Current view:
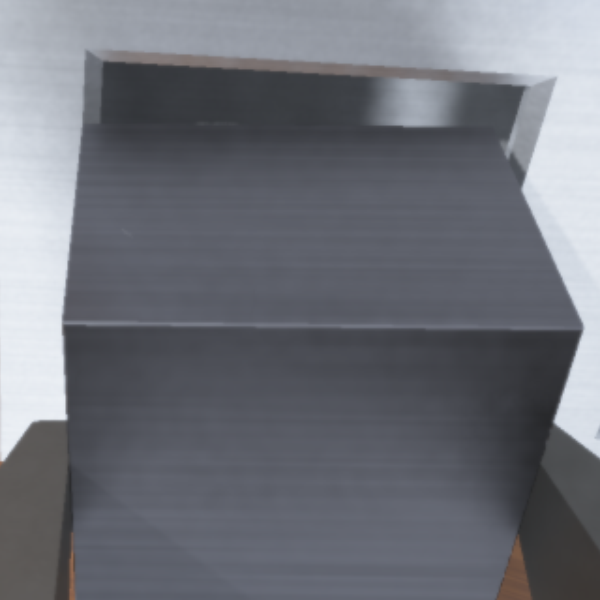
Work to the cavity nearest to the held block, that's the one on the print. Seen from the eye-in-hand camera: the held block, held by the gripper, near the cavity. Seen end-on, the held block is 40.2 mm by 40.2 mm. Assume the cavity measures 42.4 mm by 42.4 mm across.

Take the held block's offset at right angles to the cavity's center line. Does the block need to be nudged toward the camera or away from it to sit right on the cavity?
Toward it
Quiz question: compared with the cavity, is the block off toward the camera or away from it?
Away from it
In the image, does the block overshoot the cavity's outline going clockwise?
No.
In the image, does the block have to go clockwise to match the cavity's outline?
Yes.
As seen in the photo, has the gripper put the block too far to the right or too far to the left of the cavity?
It has put it too far to the left.
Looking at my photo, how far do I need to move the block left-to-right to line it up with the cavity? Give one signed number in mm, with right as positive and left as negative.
+2.4 mm
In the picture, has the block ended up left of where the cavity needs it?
Yes
